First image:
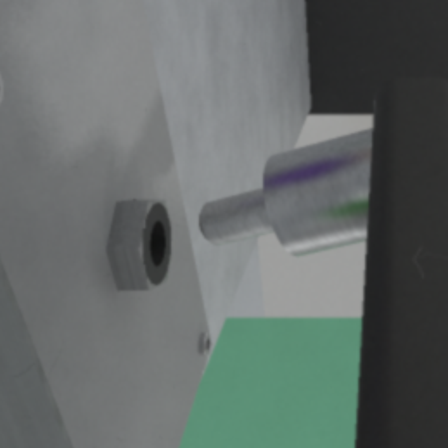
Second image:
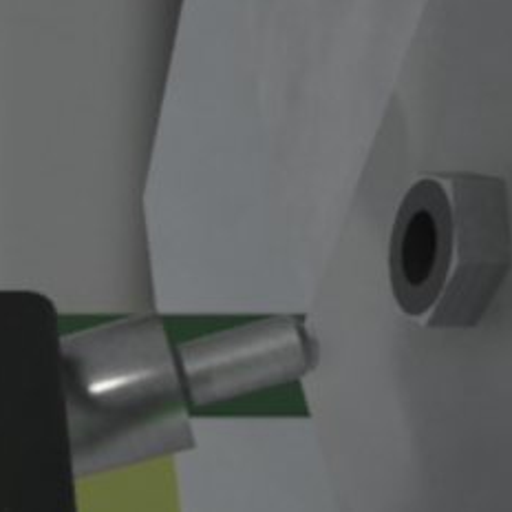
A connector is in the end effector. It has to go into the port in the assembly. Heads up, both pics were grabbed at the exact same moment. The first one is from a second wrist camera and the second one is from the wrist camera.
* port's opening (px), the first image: (157, 243)
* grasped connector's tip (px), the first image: (207, 225)
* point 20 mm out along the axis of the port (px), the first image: (308, 243)
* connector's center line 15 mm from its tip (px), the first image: (319, 197)
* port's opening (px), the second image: (419, 248)
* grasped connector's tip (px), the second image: (305, 341)
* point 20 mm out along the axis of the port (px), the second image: (174, 248)
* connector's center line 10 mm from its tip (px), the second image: (188, 375)
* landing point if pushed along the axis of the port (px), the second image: (407, 341)
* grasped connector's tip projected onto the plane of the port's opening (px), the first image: (137, 225)
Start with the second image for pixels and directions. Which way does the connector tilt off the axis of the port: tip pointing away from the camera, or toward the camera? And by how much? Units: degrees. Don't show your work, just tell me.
toward, 10°
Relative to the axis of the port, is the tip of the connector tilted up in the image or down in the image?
up
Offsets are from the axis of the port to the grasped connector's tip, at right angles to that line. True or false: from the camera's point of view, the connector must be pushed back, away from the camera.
False
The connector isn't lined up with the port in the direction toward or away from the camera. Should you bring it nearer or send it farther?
Nearer
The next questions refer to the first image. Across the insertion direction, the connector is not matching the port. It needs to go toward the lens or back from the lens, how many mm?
Back from the lens, 7 mm.
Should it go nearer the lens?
No
